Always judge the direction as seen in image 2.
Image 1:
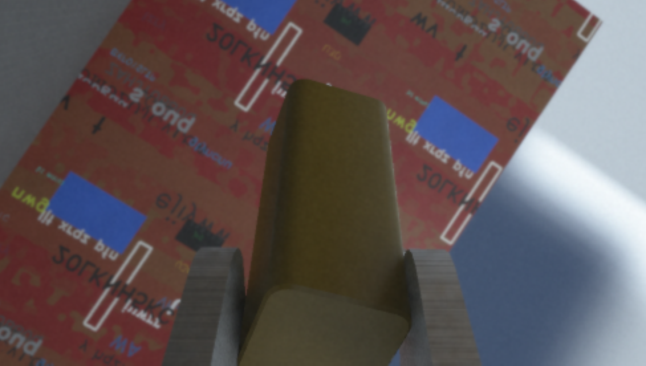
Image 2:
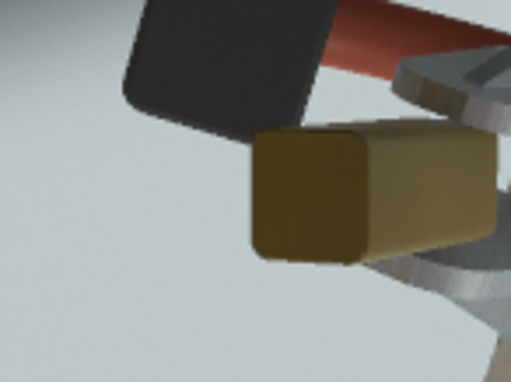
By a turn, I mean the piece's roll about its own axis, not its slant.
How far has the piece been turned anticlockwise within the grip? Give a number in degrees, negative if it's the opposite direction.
+18
